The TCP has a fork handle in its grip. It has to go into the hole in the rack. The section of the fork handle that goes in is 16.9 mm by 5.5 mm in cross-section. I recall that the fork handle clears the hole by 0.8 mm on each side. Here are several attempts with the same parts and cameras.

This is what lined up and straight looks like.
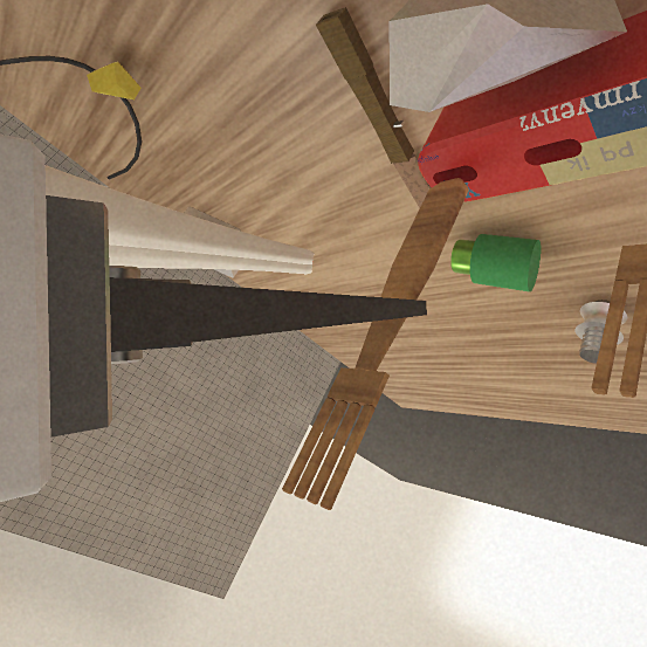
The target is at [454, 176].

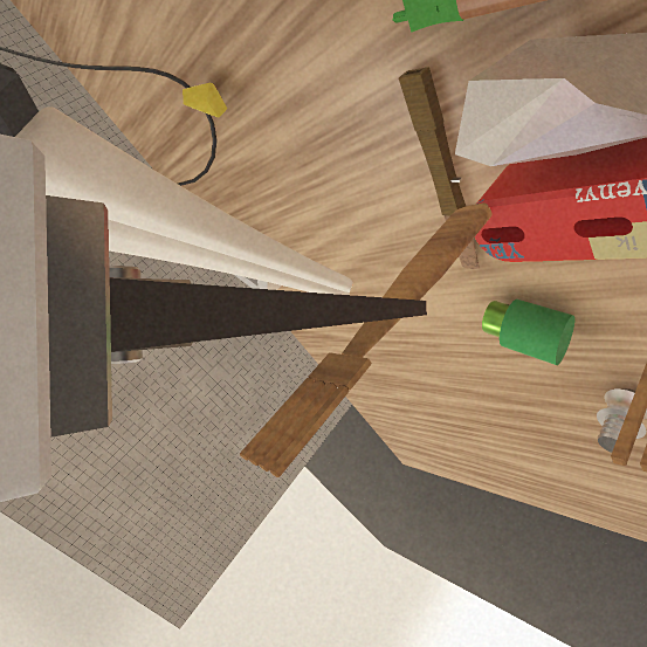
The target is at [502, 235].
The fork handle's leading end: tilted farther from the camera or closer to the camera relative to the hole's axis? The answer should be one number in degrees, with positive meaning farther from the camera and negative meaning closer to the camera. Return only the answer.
0.0
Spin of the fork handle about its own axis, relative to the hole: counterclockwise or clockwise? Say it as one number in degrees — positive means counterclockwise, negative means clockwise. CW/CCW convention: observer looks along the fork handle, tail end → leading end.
2.3
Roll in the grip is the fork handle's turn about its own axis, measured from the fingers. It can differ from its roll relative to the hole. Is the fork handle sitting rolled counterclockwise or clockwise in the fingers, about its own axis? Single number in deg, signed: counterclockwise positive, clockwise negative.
1.8
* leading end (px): [477, 208]
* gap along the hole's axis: 0.2 mm
